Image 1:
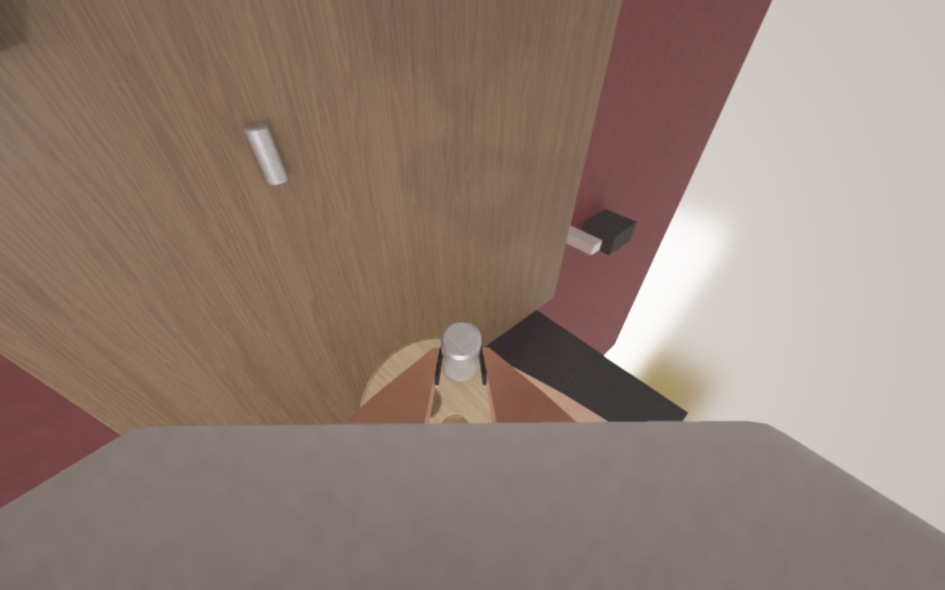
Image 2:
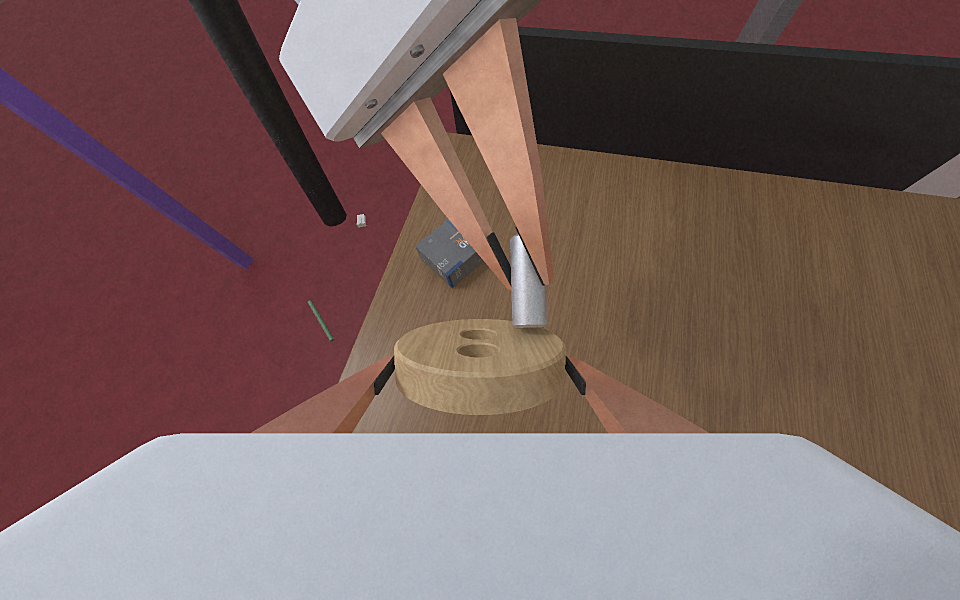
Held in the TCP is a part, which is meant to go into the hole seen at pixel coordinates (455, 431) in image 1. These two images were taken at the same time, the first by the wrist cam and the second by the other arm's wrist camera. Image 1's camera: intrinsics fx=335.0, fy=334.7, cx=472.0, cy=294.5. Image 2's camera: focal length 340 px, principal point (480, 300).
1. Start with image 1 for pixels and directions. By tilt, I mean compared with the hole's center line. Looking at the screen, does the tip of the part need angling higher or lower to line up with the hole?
Higher

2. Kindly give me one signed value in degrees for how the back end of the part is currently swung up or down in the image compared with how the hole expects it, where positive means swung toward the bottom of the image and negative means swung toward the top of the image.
-12°

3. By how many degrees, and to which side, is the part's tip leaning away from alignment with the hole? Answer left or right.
13 degrees, right

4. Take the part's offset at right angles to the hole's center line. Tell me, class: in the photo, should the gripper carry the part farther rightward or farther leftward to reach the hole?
It should carry it farther leftward.

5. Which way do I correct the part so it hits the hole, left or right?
left

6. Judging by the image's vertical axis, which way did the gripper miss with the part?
Up
